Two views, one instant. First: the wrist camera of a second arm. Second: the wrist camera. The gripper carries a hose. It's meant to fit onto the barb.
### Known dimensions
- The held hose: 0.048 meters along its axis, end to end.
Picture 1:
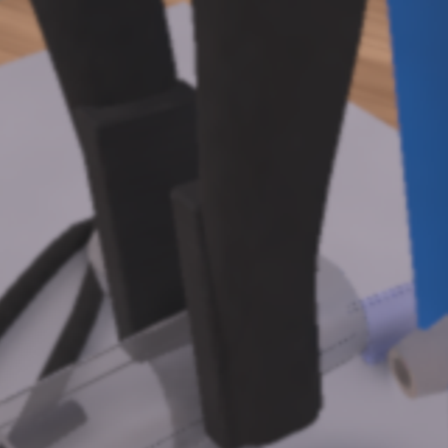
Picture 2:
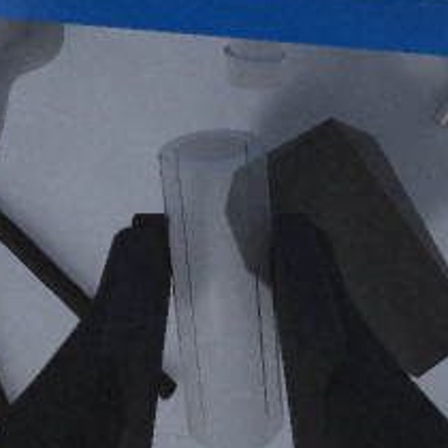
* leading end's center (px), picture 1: x=332, y=304
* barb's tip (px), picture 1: x=402, y=373
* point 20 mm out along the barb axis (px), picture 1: x=280, y=431
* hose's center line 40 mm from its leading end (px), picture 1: x=72, y=440
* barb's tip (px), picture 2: x=252, y=81
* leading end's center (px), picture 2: x=211, y=148
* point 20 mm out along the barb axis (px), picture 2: x=240, y=189
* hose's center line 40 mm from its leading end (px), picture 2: x=231, y=375
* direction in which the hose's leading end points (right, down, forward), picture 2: [-0.08, -0.97, -0.24]
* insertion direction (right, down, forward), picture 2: [0.09, -0.95, -0.29]
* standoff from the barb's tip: 7 mm
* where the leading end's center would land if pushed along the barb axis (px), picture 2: x=215, y=107
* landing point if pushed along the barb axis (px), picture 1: x=373, y=286

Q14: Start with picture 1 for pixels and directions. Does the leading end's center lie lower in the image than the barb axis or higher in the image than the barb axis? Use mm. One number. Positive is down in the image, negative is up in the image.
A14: -13

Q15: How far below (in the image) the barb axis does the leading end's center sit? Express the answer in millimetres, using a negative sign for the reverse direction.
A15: -13

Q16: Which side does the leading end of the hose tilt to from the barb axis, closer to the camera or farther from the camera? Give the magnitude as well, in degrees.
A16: farther, 9°

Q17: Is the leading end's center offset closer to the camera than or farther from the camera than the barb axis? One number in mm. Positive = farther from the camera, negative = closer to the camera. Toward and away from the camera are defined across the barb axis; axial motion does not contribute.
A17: -4

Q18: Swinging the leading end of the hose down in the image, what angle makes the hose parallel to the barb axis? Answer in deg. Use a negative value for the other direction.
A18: 4

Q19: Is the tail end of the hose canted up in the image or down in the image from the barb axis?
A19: down
